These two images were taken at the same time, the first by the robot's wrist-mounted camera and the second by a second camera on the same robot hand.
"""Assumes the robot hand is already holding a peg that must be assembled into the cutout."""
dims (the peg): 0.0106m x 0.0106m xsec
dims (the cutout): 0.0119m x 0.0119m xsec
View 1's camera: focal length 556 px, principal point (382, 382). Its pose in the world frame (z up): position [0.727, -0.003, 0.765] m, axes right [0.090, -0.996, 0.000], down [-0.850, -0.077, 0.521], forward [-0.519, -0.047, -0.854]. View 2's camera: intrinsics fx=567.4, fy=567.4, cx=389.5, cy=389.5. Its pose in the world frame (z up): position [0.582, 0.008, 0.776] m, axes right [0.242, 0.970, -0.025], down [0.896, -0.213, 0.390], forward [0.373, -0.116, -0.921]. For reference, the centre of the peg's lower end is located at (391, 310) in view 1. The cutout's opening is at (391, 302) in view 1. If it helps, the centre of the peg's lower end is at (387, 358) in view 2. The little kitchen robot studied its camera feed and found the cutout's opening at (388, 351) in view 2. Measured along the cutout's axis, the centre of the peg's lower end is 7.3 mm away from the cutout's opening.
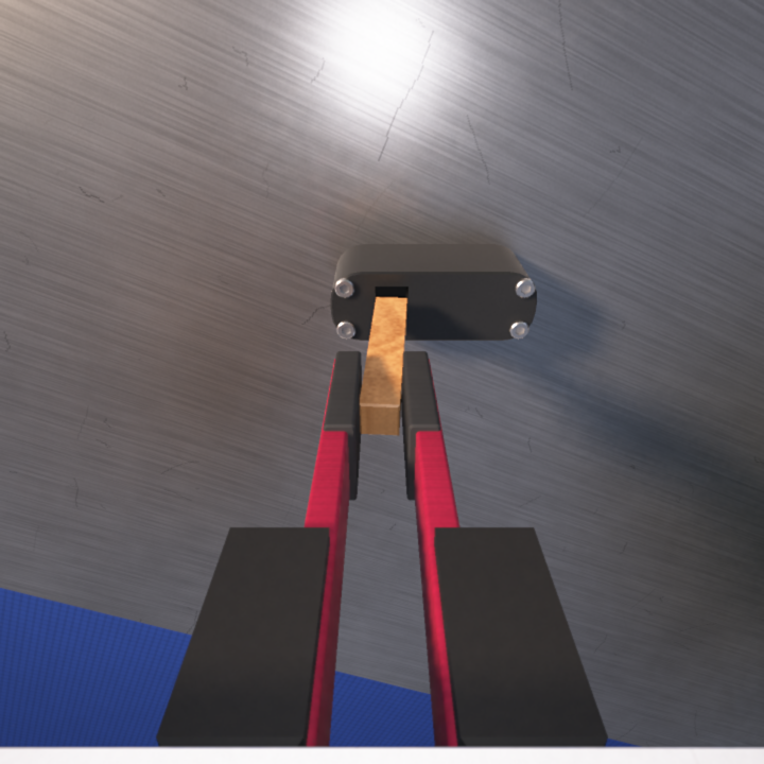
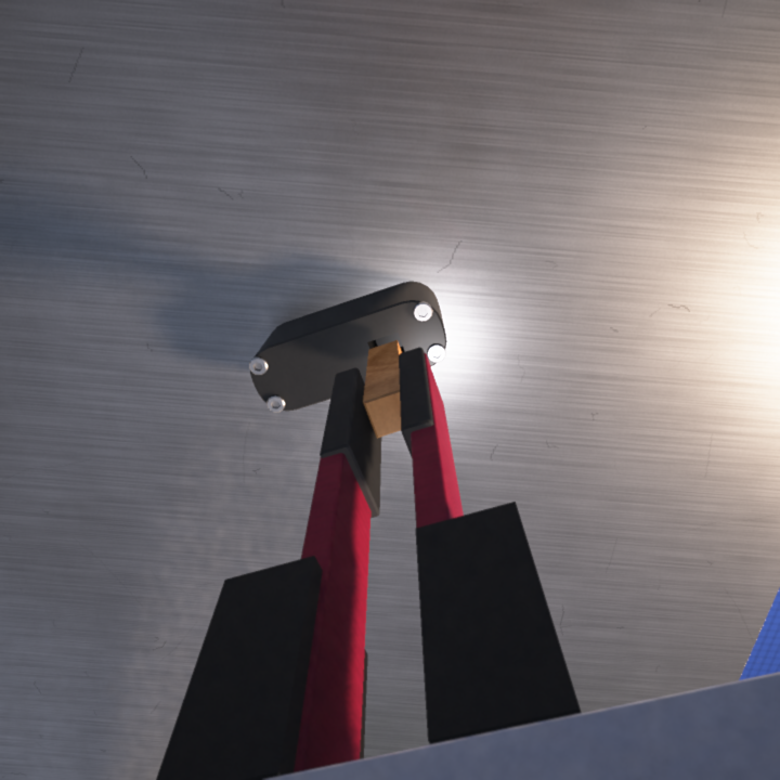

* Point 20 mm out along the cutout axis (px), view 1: (392, 326)
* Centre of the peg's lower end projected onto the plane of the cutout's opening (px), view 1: (391, 302)
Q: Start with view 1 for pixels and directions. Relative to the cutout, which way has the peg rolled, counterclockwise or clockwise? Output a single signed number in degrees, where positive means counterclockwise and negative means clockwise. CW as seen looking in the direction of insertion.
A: 0
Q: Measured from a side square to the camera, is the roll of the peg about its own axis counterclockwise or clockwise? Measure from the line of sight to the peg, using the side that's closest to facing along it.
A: Counterclockwise
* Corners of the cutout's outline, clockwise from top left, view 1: (375, 286), (408, 286), (407, 317), (375, 317)
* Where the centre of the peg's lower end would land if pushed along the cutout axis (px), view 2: (388, 351)
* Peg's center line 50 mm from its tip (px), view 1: (381, 397)
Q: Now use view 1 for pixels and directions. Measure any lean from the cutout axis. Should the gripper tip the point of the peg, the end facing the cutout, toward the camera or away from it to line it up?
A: Away from it
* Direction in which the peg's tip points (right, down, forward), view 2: [-0.01, -0.29, 0.96]
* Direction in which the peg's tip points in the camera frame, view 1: [0.07, -0.59, 0.80]
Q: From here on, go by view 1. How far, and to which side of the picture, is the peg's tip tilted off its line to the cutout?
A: 4° to the right
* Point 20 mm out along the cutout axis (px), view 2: (386, 371)
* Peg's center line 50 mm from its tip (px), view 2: (389, 402)
